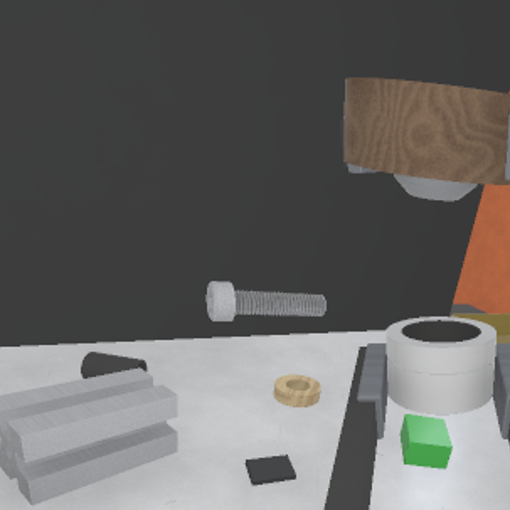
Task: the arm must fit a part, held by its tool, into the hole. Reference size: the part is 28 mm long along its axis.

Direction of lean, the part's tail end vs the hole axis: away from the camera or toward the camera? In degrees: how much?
toward, 8°

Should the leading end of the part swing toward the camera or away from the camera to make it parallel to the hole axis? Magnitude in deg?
toward, 8°

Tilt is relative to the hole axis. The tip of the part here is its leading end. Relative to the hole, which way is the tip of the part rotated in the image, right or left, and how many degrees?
Left, 6 degrees

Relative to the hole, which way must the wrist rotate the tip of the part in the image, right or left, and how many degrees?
Right, 6 degrees
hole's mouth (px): [441, 330]
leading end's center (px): [433, 196]
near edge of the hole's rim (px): [441, 342]
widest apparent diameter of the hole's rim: 77 px
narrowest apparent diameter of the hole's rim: 22 px
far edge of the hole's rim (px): [440, 320]
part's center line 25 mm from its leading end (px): [443, 106]
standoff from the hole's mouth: 45 mm
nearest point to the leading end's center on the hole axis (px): [443, 195]
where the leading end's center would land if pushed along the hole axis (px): [432, 329]
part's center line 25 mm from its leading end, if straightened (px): [434, 106]
